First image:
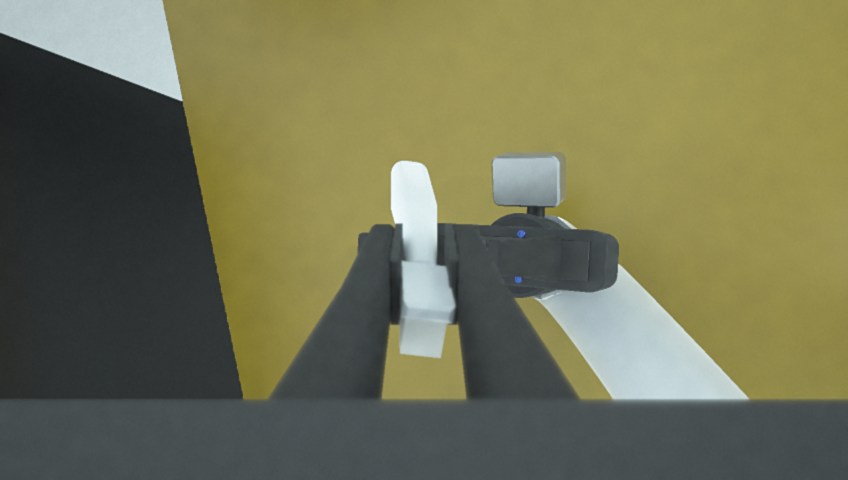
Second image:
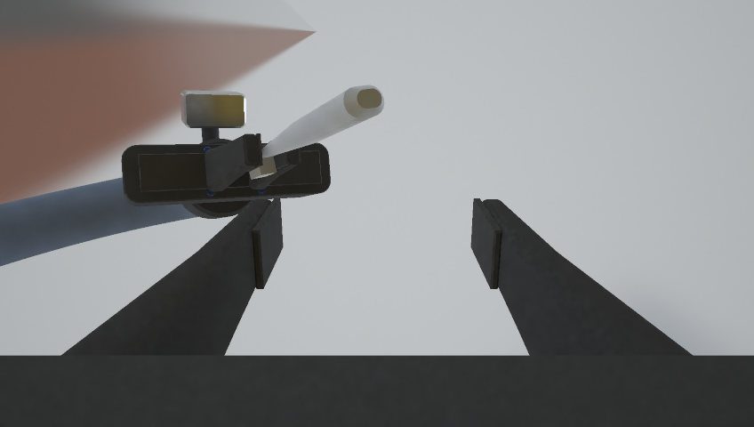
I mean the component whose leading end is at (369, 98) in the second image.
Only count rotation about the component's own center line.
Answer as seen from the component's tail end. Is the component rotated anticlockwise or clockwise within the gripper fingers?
Clockwise
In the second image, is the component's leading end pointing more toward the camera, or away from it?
Toward
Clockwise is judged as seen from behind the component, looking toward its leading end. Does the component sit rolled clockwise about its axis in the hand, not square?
Yes
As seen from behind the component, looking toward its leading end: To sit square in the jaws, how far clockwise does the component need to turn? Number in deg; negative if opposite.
-9
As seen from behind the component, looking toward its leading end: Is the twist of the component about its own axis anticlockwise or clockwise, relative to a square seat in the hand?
Clockwise
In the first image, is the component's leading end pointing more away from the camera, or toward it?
Away
